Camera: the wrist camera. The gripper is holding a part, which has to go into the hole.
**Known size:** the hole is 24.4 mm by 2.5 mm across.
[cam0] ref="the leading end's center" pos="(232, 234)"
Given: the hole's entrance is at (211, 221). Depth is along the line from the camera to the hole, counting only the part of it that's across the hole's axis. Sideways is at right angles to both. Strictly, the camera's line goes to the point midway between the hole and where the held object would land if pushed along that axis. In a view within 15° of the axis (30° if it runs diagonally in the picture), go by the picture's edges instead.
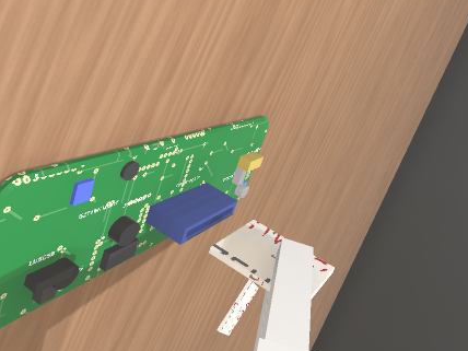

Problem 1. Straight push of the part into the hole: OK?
Yes. It's lined up and straight, so slide it straight in.
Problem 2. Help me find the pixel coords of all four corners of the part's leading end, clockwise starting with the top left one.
(210, 246), (253, 219), (251, 224), (208, 252)
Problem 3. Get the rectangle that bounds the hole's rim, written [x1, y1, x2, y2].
[185, 206, 233, 238]
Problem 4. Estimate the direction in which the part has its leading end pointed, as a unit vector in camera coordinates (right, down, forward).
[-0.86, -0.42, 0.29]
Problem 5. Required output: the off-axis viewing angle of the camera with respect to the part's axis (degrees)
70.1
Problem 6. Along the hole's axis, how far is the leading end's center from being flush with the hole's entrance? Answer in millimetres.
9 mm
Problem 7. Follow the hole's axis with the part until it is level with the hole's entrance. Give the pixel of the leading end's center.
(211, 221)
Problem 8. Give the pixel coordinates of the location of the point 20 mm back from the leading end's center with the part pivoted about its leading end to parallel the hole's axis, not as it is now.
(285, 267)
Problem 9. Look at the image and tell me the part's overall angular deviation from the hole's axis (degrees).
0.3
